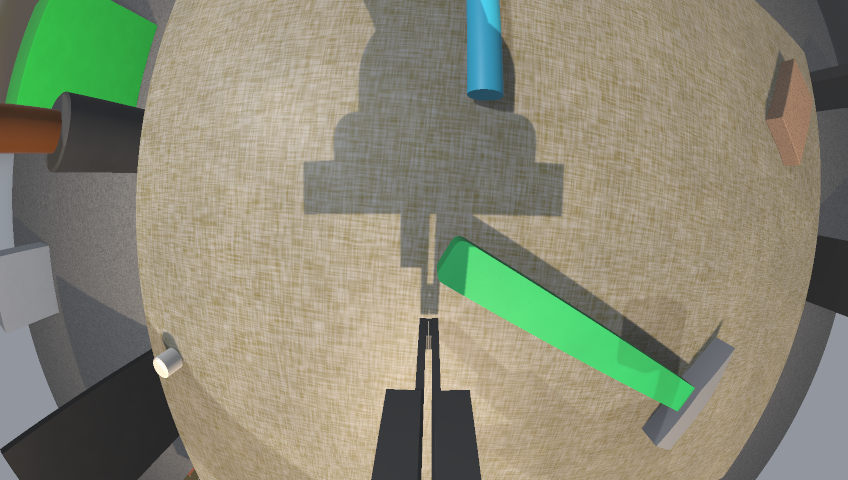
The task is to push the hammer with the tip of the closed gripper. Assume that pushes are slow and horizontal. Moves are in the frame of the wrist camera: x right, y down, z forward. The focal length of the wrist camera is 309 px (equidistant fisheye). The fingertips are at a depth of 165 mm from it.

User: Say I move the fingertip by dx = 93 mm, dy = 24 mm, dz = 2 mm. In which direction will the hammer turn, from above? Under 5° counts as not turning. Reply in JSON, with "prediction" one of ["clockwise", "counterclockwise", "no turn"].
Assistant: {"prediction": "no turn"}

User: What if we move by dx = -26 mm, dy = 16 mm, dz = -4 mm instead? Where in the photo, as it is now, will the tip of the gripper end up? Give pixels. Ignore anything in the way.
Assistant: (381, 354)
